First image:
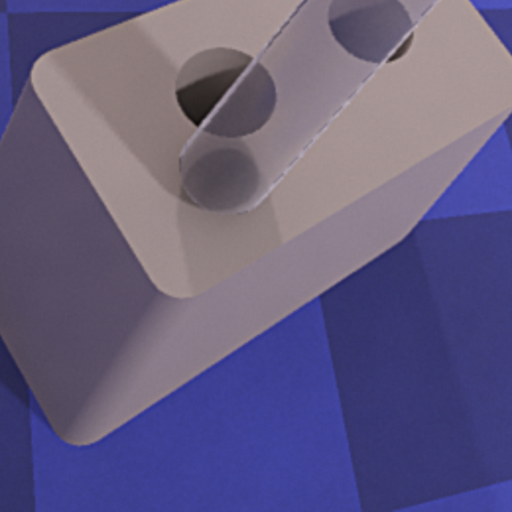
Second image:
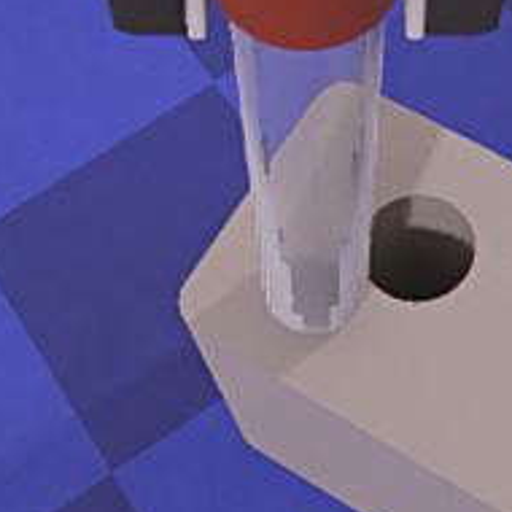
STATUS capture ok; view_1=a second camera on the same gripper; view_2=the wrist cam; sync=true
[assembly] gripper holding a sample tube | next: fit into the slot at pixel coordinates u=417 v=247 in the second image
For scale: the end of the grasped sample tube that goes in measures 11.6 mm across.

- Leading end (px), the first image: (221, 175)
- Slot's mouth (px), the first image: (226, 91)
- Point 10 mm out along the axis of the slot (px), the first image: (253, 48)
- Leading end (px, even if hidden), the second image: (314, 284)
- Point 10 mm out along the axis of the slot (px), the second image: (410, 210)
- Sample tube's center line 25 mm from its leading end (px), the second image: (312, 211)
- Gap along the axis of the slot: 0.001 m
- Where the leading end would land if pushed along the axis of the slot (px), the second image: (315, 287)
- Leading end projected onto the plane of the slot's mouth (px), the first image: (218, 179)
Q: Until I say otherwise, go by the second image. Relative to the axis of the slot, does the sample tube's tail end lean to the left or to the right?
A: Right
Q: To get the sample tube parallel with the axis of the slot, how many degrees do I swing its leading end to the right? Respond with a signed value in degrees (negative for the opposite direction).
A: 5
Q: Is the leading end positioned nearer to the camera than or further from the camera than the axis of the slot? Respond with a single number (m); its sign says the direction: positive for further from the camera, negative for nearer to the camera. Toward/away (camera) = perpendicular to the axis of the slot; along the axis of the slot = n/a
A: -0.002
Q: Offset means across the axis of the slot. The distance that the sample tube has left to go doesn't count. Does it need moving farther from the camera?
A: Yes.
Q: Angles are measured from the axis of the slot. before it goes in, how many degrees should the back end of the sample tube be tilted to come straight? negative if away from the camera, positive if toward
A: -7°
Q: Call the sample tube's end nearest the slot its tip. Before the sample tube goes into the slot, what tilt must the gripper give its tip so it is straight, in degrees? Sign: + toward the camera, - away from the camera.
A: +7°
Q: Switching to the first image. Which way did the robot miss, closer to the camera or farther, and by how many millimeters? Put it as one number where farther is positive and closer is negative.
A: -11 mm
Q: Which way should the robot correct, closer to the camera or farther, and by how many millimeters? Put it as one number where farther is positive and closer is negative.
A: +11 mm
